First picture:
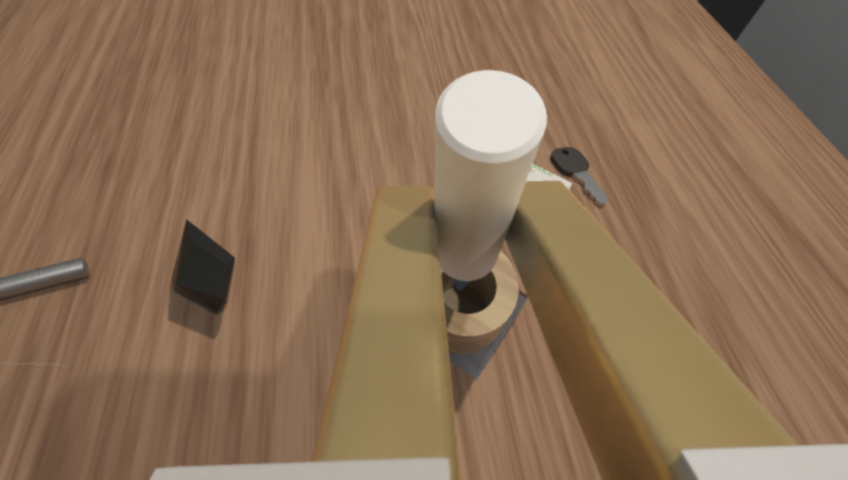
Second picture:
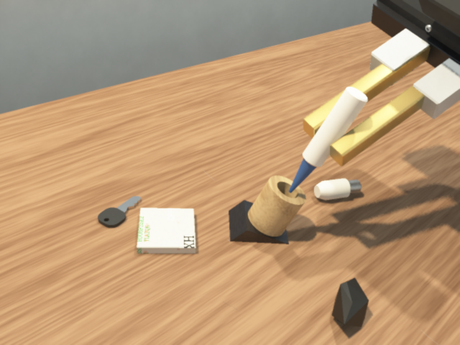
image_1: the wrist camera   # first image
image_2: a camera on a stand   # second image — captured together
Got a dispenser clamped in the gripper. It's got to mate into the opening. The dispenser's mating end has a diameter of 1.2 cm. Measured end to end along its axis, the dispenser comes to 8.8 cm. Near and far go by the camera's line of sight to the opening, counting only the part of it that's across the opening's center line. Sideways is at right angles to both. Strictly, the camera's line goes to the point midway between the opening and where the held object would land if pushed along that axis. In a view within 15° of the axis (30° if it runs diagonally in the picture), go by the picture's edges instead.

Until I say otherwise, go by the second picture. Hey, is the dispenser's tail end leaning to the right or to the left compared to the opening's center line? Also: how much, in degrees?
0°
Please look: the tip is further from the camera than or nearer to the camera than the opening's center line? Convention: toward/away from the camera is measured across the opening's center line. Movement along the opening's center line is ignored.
Nearer
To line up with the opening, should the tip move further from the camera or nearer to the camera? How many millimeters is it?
Further, 1 mm
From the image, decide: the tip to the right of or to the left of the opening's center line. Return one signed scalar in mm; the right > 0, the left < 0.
2
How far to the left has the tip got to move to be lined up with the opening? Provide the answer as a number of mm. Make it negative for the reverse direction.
2
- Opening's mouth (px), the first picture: x=467, y=285
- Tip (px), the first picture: x=459, y=286
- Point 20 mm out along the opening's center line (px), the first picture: x=472, y=264
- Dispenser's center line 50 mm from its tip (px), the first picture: x=471, y=220
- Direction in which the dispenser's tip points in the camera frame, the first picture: [0.02, 0.37, 0.93]
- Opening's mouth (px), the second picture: x=287, y=189
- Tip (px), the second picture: x=290, y=191
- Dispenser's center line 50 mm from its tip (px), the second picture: x=326, y=139
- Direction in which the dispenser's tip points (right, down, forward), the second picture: [-0.43, 0.75, 0.50]
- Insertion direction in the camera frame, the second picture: [-0.43, 0.75, 0.50]
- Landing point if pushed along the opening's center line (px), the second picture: x=289, y=192
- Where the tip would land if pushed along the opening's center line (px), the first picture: x=459, y=286
